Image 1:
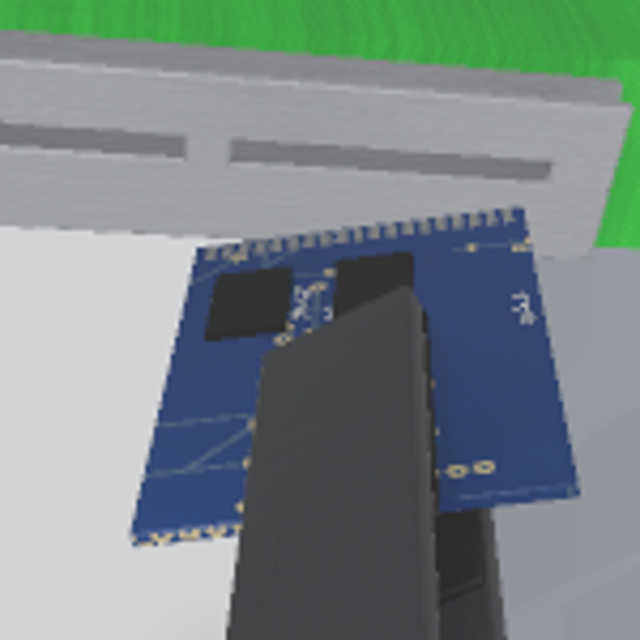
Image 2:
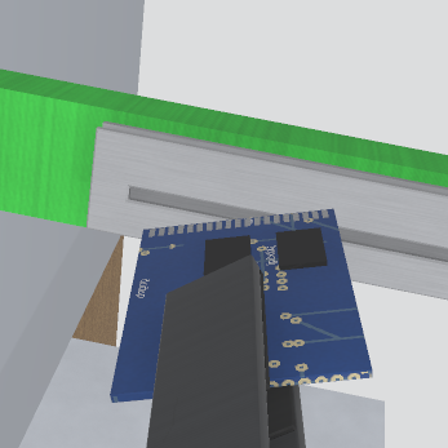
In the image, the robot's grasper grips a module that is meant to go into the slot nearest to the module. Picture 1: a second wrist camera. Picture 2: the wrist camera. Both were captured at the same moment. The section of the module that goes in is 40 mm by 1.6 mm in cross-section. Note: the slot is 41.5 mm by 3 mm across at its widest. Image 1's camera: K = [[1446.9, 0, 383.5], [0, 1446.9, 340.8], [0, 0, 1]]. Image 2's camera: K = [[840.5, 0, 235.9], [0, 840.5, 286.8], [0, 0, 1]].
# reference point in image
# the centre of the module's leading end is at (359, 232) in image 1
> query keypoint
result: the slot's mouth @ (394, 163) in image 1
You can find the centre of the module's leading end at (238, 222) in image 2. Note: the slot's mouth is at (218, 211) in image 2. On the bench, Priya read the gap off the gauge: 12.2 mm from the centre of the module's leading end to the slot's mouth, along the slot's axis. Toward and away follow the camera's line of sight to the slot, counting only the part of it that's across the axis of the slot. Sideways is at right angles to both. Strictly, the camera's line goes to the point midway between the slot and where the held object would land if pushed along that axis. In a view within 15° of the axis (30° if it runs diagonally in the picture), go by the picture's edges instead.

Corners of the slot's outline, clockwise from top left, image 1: (233, 142), (552, 164), (547, 184), (231, 163)
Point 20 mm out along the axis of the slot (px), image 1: (415, 253)
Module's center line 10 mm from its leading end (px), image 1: (358, 270)
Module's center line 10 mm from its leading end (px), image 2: (238, 244)
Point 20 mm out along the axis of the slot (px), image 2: (205, 241)
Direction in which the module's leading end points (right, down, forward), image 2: [0.00, -0.51, 0.86]
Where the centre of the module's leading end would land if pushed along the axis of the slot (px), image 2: (244, 204)
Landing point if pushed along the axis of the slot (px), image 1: (349, 179)

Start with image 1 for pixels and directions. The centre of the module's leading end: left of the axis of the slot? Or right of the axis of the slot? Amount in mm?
6.0 mm left

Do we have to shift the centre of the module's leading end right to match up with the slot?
Yes

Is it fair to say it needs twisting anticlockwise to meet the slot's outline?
No

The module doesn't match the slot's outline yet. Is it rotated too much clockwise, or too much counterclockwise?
It's rotated too much counterclockwise.

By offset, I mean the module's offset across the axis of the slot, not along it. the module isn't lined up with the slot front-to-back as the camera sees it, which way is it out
back, away from the camera

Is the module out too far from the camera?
Yes

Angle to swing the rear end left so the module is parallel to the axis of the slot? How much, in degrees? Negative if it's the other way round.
-5

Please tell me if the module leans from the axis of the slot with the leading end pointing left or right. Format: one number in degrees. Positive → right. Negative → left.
5

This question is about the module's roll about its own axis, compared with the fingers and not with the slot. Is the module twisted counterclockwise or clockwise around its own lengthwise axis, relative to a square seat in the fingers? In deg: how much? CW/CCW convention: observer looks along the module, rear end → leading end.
21 degrees clockwise

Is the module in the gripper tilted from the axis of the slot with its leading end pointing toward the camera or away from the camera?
Away
